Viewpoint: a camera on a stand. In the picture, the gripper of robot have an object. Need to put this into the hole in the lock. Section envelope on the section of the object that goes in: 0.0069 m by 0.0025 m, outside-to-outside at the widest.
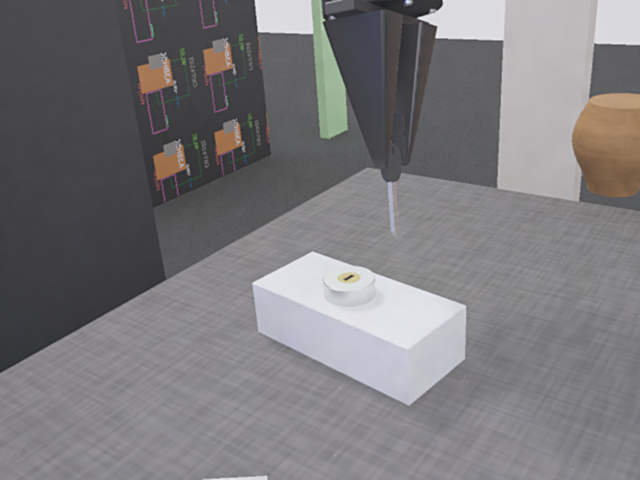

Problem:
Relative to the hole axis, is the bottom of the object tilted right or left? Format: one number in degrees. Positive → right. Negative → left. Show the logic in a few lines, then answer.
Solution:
Bottom at x=395, y=235
30 mm back along its center line: x=392, y=184
If it were straight, that would be at x=394, y=187
The difference has a component of 1.7 px left
At about 1.77 px/mm, that's 1.7 / 1.77 = 1.0 mm
Its top leans asin(1.0 / 30) = 2° that way, so its bottom points right
Final answer: 2

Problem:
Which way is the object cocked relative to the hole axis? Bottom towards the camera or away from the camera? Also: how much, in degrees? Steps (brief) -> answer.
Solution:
If it were straight, the object would be seen about 65° from end-on
It's seen about 83° from end-on
Its top leans 83 - 65 = 18° away from the camera, so its bottom points towards the camera
Final answer: towards, 18°

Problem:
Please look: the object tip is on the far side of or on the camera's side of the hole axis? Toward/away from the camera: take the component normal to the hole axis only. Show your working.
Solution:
Bottom at x=395, y=235, hole at x=348, y=277
Gap along the axis ≈ 7.8 mm
Pushed straight in, it lands at x=396, y=247
Its miss has a component of 28.2 px away from the camera
Scale that way ≈ 0.8 px/mm
Offset = 28.2 / 0.8 = 35.2 mm
Final answer: far side

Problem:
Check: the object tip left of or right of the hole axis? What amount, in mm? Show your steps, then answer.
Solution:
Bottom at x=395, y=235, hole at x=348, y=277
Gap along the axis ≈ 7.8 mm
Pushed straight in, it lands at x=396, y=247
Its miss has a component of 48.4 px right
Scale that way ≈ 1.78 px/mm
Offset = 48.4 / 1.78 = 27.2 mm
Final answer: right, 27.2 mm

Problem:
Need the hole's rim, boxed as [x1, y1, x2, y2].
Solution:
[342, 274, 355, 281]

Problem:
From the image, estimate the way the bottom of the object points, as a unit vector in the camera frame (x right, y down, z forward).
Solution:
[0.08, 0.99, 0.13]

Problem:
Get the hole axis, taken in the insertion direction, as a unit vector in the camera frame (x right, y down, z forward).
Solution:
[0.07, 0.91, 0.42]

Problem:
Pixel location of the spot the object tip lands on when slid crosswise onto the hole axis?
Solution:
x=348, y=264
